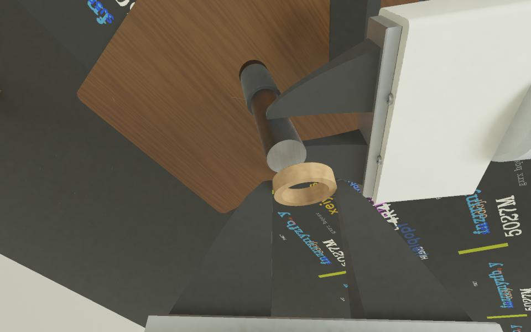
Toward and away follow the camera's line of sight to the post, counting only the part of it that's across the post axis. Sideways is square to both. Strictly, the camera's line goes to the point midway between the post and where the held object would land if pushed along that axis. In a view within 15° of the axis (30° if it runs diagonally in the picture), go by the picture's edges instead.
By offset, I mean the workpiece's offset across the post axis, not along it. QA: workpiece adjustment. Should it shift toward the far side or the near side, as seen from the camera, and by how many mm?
Near side, 2.2 mm

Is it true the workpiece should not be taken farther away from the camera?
Yes

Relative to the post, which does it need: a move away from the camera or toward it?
toward

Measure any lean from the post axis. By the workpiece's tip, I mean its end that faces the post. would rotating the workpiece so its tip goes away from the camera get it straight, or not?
yes

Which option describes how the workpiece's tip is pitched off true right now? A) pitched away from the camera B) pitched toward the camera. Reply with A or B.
B

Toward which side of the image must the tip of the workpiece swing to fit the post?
Left

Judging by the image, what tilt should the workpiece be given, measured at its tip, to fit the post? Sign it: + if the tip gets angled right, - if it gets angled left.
-11°

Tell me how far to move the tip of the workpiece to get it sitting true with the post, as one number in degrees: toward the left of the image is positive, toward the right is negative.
11°

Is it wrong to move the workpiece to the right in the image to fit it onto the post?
Yes

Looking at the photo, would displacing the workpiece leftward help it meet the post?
Yes

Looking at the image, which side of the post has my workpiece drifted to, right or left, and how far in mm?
Right, 2.7 mm
